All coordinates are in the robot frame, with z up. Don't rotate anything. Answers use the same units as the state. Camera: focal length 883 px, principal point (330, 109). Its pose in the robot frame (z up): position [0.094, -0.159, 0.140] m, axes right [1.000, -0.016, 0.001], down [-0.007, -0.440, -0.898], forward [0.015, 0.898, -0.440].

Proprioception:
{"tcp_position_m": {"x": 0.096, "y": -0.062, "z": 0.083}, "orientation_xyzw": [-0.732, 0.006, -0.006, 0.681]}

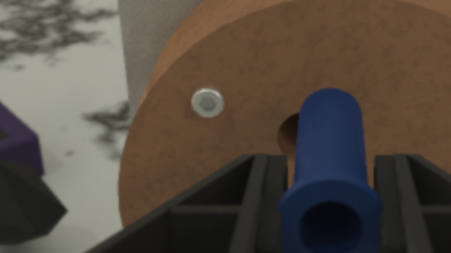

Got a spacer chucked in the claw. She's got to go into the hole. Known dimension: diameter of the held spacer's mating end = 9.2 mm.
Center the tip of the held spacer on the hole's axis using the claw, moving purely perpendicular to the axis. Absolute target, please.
{"x": 0.093, "y": -0.062, "z": 0.076}
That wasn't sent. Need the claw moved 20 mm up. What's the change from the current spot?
{"x": 0.000, "y": 0.000, "z": 0.020}
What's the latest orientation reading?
[-0.732, 0.006, -0.006, 0.681]
